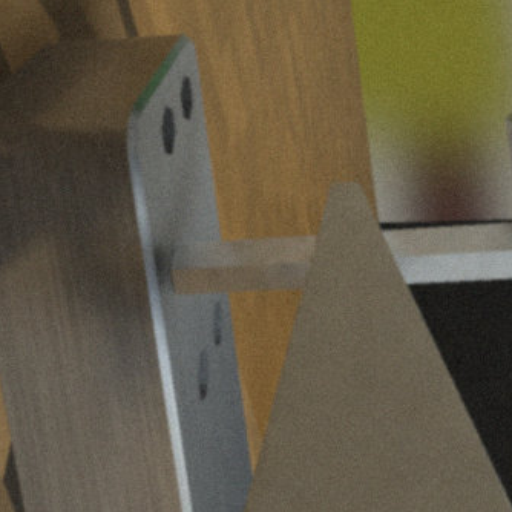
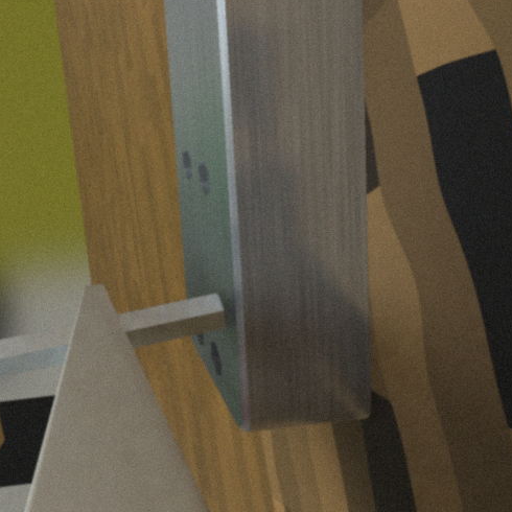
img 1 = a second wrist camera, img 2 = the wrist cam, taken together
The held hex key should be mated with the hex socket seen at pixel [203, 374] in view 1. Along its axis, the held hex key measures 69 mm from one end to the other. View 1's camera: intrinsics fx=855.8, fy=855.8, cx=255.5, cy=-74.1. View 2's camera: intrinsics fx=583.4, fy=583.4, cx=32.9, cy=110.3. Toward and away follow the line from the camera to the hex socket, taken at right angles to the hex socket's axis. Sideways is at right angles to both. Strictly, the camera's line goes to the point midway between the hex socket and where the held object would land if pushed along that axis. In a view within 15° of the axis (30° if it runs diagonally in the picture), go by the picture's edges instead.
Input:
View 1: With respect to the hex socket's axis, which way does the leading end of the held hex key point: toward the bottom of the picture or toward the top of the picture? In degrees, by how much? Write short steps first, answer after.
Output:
Leading end at (176, 268)
50 mm back along its center line: (465, 252)
If it were straight, that would be at (467, 263)
The difference has a component of 9.2 px toward the top of the picture
At about 6.52 px/mm, that's 9.2 / 6.52 = 1.4 mm
Its rear end leans asin(1.4 / 50) = 2° that way, so its leading end points toward the bottom of the picture
So: Down, 2°

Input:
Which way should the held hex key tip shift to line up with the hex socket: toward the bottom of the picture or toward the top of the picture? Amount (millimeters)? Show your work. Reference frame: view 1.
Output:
Leading end at (176, 268), hex socket at (203, 374)
Gap along the axis ≈ 1.6 mm
Pushed straight in, it lands at (168, 268)
Its miss has a component of 105.2 px toward the top of the picture
Scale that way ≈ 5.91 px/mm
Offset = 105.2 / 5.91 = 17.8 mm
So: Down, 17.8 mm

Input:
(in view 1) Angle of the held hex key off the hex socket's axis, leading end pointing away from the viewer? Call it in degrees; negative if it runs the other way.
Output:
+5

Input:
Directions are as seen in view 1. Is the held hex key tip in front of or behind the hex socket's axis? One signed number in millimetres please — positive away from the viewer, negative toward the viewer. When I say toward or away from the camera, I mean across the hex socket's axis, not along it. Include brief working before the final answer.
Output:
View 1: leading end at (176, 268), hex socket at (203, 374)
View 2: leading end at (220, 310), hex socket at (203, 178)
Let g be the gap along the axis, d the offset away from view 1's camera, and s the offset downward in view 1
s ≈ -17.8 mm
In view 1 it looks -5.2 mm out along the axis: 0.97 g + 0.23 d + 0.01 s = -5.2
In view 2 it looks 32.8 mm across the axis (down is positive): -0.81 d - 0.59 s = 32.8
Solving: g = 1.4 mm, d = -27.5 mm
So: -27.5
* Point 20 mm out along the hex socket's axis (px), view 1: (304, 374)
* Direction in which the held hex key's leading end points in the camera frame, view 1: [-0.96, 0.14, 0.22]
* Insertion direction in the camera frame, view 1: [-0.98, 0.08, 0.16]
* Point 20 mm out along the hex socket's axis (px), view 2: (127, 187)
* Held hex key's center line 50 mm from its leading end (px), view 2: (23, 352)
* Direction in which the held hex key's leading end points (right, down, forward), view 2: [0.98, -0.19, 0.05]
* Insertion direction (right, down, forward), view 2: [0.99, -0.11, 0.01]
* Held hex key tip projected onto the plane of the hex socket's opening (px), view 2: (226, 309)
